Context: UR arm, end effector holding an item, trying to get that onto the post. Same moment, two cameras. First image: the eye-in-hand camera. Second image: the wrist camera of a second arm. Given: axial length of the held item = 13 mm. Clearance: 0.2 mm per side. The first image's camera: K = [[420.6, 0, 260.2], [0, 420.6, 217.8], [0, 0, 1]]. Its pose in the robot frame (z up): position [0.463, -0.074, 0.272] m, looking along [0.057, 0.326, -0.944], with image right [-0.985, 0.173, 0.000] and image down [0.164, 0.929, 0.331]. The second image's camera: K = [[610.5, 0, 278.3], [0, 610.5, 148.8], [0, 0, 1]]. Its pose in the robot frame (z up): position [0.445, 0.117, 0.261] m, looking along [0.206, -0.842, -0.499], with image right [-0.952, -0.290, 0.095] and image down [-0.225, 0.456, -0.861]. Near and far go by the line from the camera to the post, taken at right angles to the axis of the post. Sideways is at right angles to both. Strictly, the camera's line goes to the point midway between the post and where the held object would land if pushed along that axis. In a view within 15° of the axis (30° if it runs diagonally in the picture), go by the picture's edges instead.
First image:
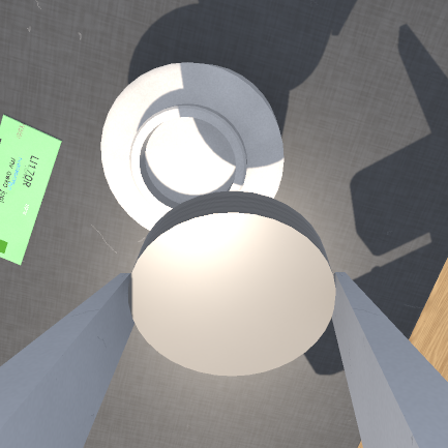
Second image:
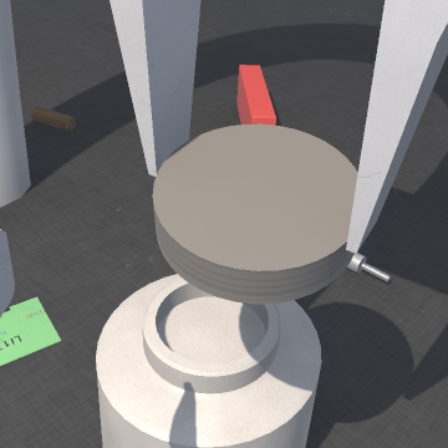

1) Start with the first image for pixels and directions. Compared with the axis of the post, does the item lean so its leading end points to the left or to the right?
left

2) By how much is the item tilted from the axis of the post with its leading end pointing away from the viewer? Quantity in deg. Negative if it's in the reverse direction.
-8

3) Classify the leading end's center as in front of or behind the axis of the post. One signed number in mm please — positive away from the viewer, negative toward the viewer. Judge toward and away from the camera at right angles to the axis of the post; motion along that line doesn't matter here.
9

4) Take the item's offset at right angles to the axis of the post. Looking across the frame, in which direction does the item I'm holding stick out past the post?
To the right.

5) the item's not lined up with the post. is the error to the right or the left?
to the right
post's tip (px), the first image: (187, 166)
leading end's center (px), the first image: (233, 275)
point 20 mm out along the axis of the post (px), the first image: (179, 176)
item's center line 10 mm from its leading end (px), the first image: (233, 296)
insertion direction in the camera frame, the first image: [0.00, -0.33, 0.94]
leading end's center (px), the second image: (258, 221)
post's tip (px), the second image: (212, 318)
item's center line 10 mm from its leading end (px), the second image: (259, 195)
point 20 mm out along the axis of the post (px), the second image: (215, 278)
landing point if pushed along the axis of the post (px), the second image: (242, 381)
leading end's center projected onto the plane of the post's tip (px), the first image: (242, 207)

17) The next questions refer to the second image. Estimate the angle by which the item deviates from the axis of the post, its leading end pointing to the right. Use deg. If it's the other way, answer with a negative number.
2

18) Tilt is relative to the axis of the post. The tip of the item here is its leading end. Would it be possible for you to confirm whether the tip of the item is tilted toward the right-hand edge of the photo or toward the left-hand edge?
It is tilted toward the right-hand edge.
